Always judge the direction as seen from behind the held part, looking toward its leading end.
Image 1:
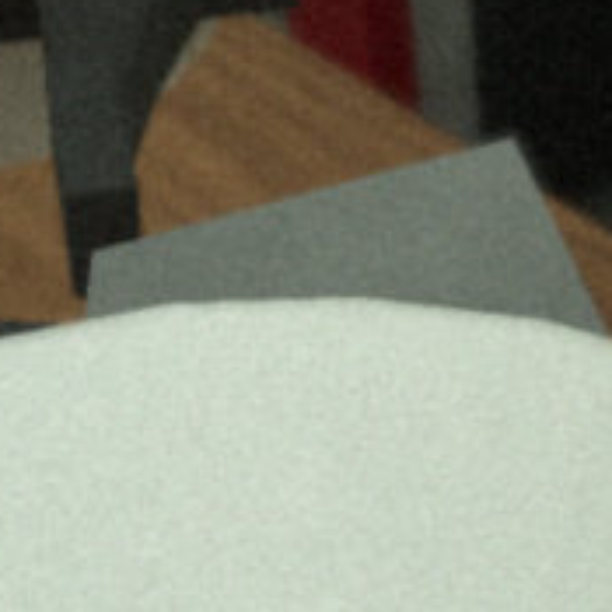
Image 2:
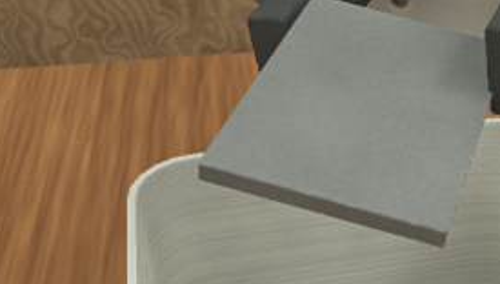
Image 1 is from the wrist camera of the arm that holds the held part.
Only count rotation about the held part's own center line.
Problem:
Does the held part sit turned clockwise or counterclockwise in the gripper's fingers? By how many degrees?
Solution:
Counterclockwise, 16.3 degrees
